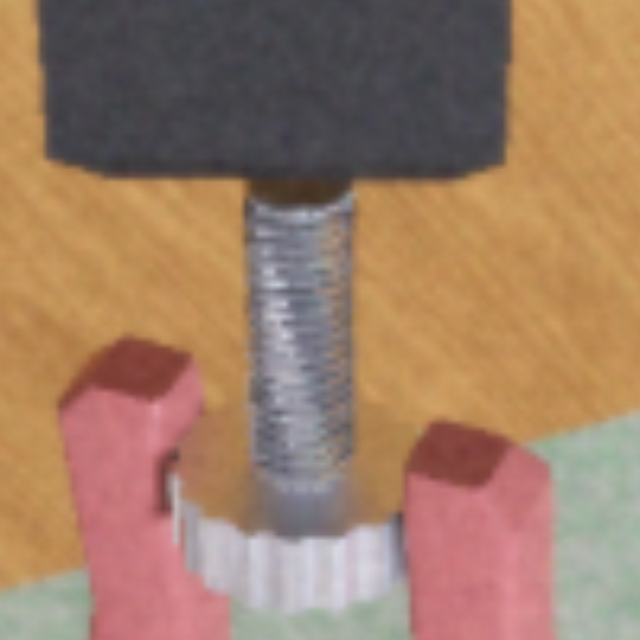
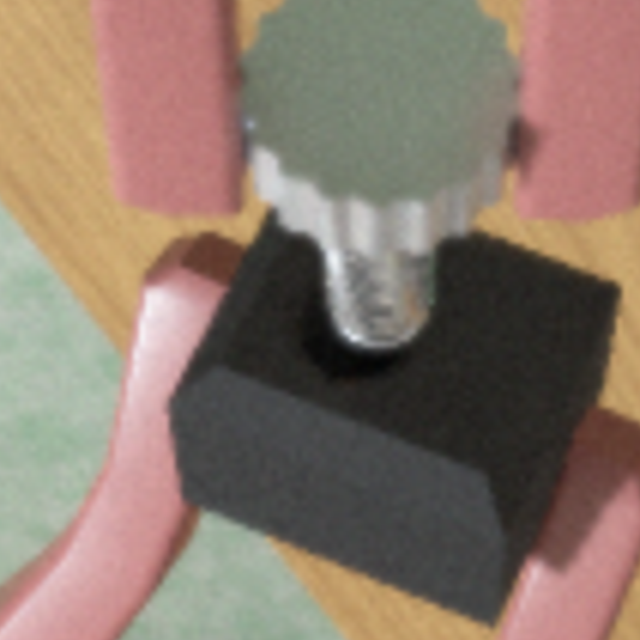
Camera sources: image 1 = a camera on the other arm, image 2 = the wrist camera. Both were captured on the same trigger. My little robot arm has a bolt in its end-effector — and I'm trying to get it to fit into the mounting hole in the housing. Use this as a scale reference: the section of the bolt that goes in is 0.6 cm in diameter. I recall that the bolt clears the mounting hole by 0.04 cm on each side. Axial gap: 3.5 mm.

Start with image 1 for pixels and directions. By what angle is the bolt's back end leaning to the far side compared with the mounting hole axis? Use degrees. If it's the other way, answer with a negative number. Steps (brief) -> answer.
Tip at [299, 181]
20 mm back along its center line: [301, 495]
If it were straight, that would be at [301, 495]
The difference has a component of 0.0 px to the far side
At about 10.91 px/mm, that's 0.0 / 10.91 = 0.0 mm
Its back end leans asin(0.0 / 20) = 0° that way
Final answer: 0

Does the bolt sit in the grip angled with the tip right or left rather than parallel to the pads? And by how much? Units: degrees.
0 degrees

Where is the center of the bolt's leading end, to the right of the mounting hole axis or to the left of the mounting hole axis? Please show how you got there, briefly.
Tip at [299, 181], mounting hole at [330, 120]
Gap along the axis ≈ 3.5 mm
Pushed straight in, it lands at [298, 121]
Its miss has a component of 32.5 px left
Scale that way ≈ 19.92 px/mm
Offset = 32.5 / 19.92 = 1.6 mm
Final answer: Left
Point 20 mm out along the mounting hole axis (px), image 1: [331, 443]
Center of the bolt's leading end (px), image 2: [379, 303]
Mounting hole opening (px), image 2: [354, 321]
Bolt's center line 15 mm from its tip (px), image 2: [380, 163]
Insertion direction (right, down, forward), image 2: [-0.03, 0.38, 0.93]
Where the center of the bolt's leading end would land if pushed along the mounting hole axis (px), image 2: [379, 332]
